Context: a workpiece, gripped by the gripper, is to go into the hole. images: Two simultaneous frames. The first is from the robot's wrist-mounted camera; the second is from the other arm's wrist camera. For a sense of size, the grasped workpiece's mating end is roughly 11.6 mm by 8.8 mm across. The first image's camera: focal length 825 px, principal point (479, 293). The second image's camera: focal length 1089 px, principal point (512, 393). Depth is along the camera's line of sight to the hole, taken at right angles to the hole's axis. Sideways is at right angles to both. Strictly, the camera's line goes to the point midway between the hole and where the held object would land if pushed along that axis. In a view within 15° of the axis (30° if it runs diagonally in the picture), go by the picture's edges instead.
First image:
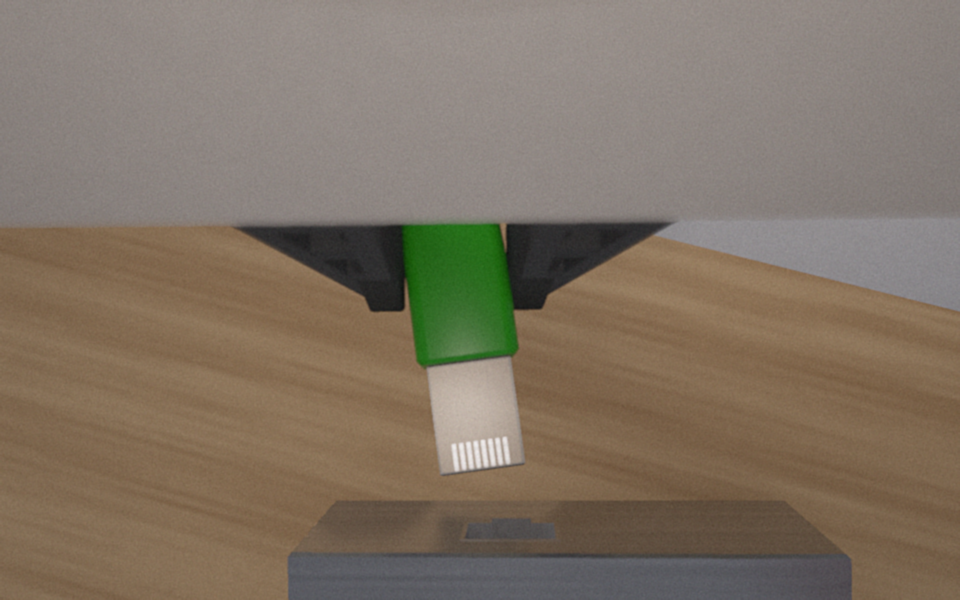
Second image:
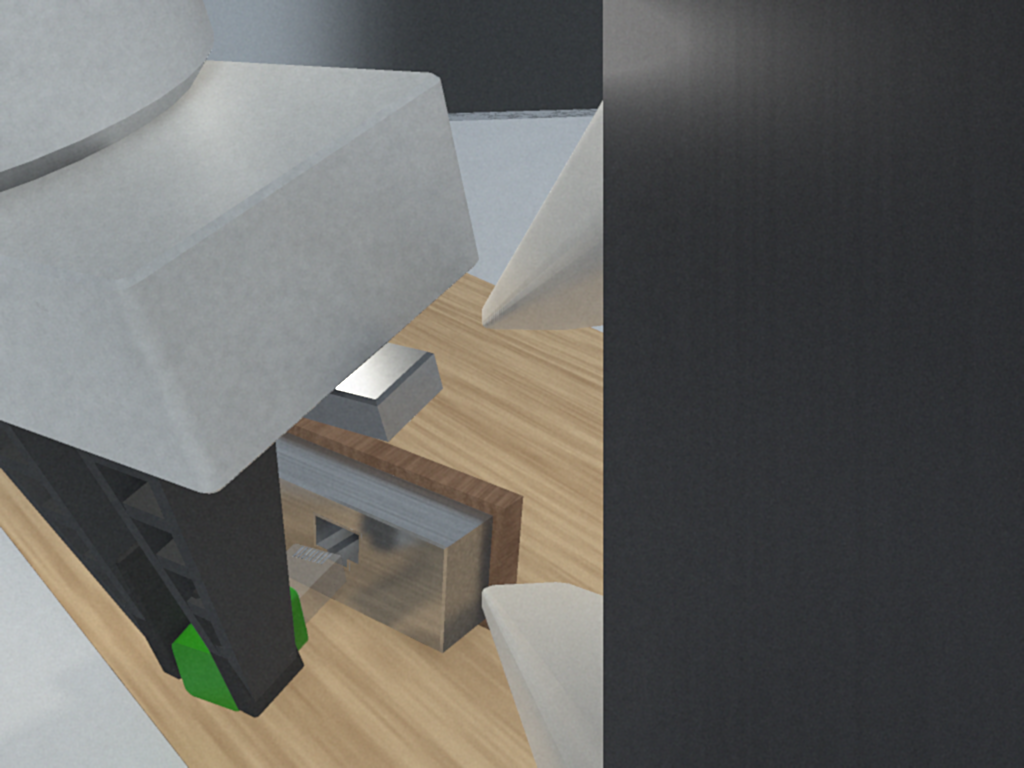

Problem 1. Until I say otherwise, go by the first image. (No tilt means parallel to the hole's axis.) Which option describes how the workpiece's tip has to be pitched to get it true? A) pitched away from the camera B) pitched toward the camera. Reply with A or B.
A

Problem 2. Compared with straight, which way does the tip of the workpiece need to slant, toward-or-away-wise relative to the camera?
Away from the camera

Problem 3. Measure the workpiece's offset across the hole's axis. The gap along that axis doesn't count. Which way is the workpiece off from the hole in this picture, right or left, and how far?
Left, 4 mm

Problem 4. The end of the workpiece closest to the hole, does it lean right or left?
It leans right.
